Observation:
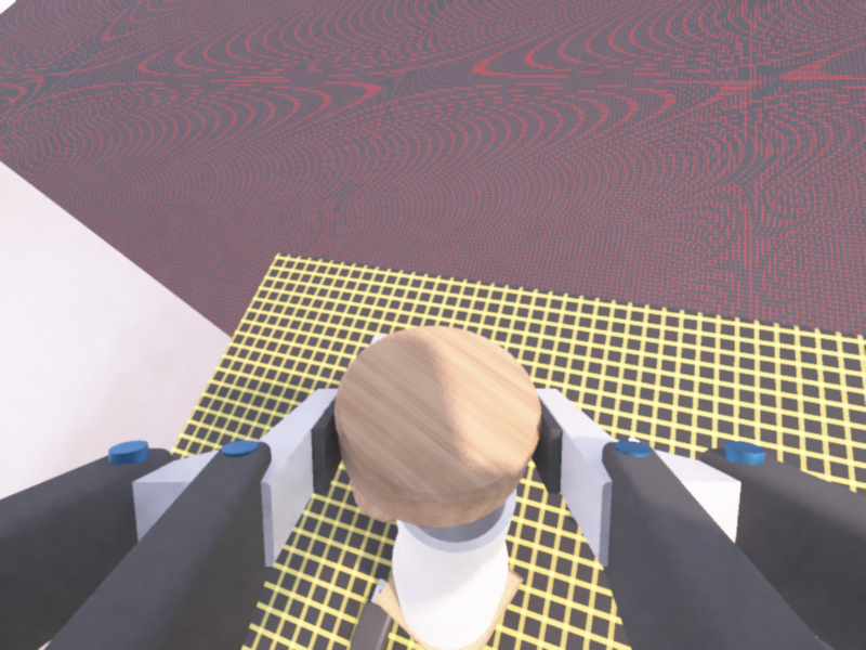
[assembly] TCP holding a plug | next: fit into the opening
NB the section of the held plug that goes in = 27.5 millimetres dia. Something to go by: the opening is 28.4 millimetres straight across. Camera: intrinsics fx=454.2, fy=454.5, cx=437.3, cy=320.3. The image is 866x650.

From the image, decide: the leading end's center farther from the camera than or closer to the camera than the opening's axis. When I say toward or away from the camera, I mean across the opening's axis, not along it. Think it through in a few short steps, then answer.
Leading end at (429, 479), opening at (454, 486)
Gap along the axis ≈ 13.6 mm
Pushed straight in, it lands at (429, 502)
Its miss has a component of 16.4 px closer to the camera
Scale that way ≈ 3.72 px/mm
Offset = 16.4 / 3.72 = 4.4 mm
Final answer: Closer
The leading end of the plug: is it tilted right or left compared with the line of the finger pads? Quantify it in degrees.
Left, 4°
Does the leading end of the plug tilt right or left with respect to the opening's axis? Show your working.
Leading end at (429, 479)
30 mm back along its center line: (437, 410)
If it were straight, that would be at (427, 410)
The difference has a component of 10.7 px right
At about 5.19 px/mm, that's 10.7 / 5.19 = 2.1 mm
Its rear end leans asin(2.1 / 30) = 4° that way, so its leading end points left
Final answer: Left
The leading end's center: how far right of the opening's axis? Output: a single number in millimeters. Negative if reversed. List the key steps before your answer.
Leading end at (429, 479), opening at (454, 486)
Gap along the axis ≈ 13.6 mm
Pushed straight in, it lands at (429, 502)
Its miss has a component of 24.3 px left
Scale that way ≈ 3.78 px/mm
Offset = 24.3 / 3.78 = 6.4 mm
Final answer: -6.4
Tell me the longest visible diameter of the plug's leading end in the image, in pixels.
93 px
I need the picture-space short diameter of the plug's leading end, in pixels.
89 px
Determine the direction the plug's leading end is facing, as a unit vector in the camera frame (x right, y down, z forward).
[-0.07, 0.69, 0.72]
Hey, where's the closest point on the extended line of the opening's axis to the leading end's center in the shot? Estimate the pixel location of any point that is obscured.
(455, 462)
